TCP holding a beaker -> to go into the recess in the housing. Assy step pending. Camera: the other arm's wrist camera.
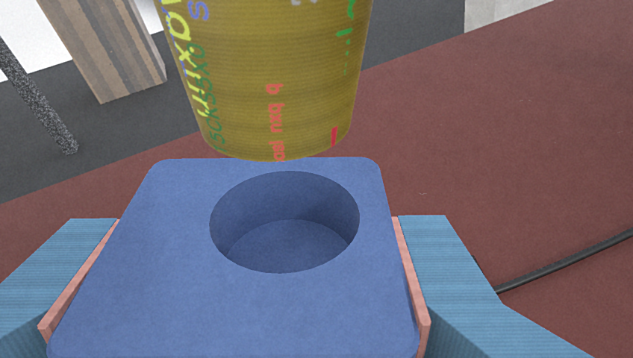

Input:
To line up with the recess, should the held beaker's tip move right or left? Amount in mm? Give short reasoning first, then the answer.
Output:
Tip at (276, 120), recess at (285, 214)
Gap along the axis ≈ 21.9 mm
Pushed straight in, it lands at (284, 224)
Its miss has a component of 1.1 px left
Scale that way ≈ 5.27 px/mm
Offset = 1.1 / 5.27 = 0.2 mm
=> 0.2 mm right

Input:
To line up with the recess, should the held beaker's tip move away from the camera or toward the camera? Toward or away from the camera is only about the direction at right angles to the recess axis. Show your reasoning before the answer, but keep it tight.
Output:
Tip at (276, 120), recess at (285, 214)
Gap along the axis ≈ 21.9 mm
Pushed straight in, it lands at (284, 224)
Its miss has a component of 10.4 px toward the camera
Scale that way ≈ 3.58 px/mm
Offset = 10.4 / 3.58 = 2.9 mm
=> Away

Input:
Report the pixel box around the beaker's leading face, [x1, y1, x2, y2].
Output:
[201, 90, 350, 161]

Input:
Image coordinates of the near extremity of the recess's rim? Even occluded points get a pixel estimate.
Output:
(289, 272)

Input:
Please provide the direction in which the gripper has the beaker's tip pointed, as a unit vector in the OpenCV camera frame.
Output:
[0.01, 0.80, 0.60]

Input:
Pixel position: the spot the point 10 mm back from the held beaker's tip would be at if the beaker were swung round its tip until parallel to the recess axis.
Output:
(271, 55)
